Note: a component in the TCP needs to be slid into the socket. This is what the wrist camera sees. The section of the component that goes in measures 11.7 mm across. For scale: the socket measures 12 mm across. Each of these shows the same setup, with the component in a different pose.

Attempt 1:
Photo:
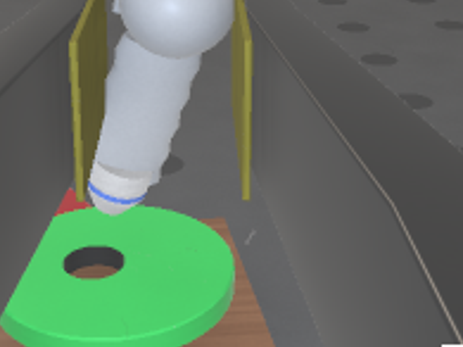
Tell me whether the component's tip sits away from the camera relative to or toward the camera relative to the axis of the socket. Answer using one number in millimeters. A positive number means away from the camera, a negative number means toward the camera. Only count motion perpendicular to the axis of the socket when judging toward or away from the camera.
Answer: +1

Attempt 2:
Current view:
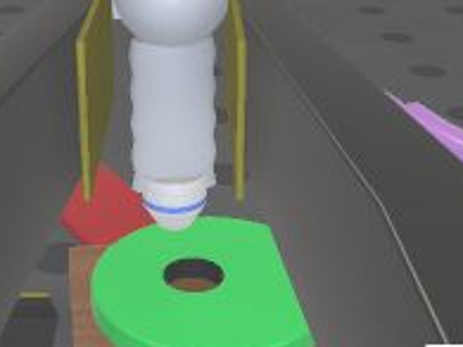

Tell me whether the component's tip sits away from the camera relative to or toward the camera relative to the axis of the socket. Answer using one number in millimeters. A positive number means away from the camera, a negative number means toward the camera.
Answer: -3

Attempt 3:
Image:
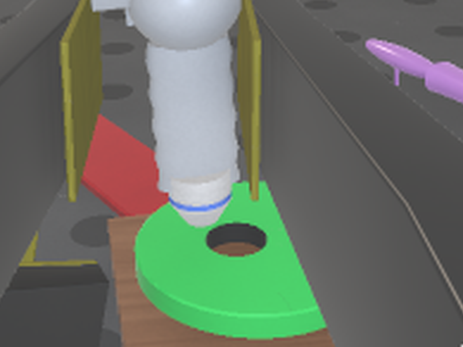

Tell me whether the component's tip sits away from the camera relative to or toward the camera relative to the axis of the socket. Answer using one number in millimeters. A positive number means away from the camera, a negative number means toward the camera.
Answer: -3

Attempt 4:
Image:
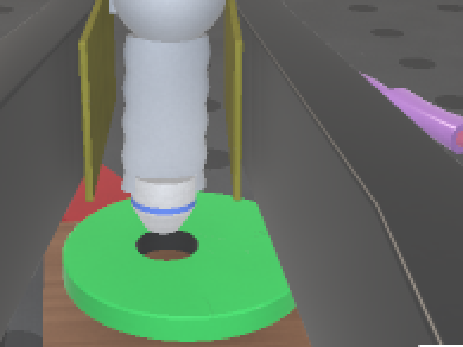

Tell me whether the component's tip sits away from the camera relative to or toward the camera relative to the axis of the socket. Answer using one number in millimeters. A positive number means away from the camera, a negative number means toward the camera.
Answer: -4

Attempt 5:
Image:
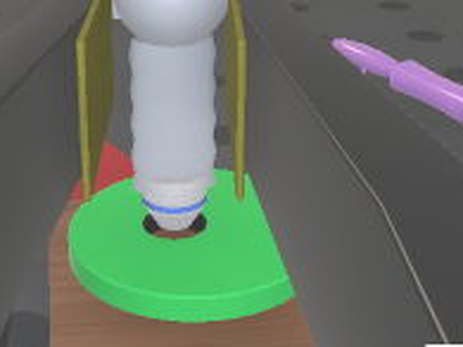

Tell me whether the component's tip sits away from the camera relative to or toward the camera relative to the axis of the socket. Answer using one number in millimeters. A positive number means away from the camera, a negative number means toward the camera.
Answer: 0

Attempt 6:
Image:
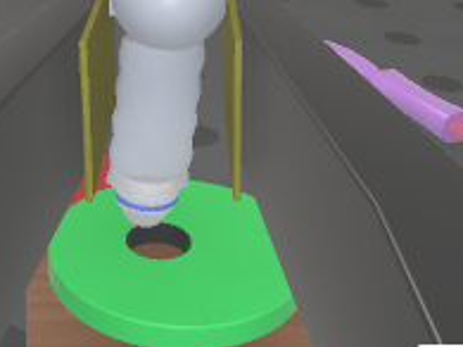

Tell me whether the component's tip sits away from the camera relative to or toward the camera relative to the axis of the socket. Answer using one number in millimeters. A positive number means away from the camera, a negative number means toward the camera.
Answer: +6
